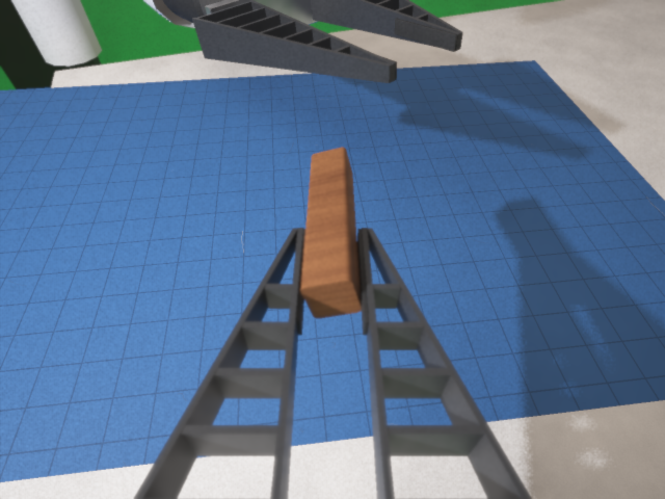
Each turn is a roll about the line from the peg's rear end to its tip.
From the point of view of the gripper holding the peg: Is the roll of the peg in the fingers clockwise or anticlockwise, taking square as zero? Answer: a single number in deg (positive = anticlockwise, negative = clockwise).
15
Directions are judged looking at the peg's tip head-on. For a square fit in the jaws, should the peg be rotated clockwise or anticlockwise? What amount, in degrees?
15 degrees anticlockwise
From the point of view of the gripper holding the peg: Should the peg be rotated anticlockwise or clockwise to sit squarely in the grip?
Clockwise
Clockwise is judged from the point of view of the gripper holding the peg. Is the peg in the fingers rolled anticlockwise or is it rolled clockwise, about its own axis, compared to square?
Anticlockwise
